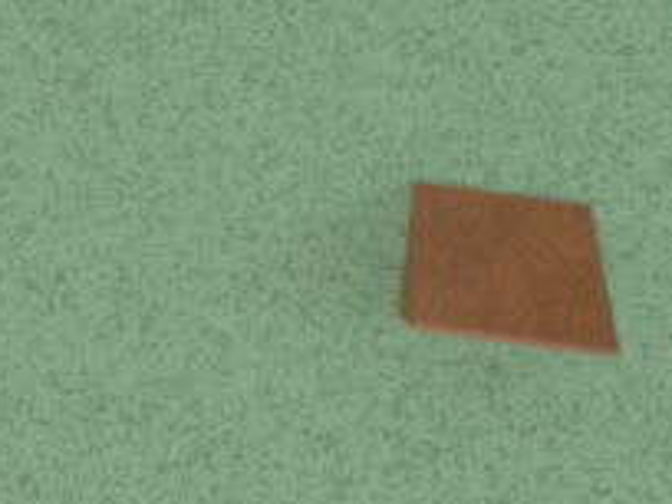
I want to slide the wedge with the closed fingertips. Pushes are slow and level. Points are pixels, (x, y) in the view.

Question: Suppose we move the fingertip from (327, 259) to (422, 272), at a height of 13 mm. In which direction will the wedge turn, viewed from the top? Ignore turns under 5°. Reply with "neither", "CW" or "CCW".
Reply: neither
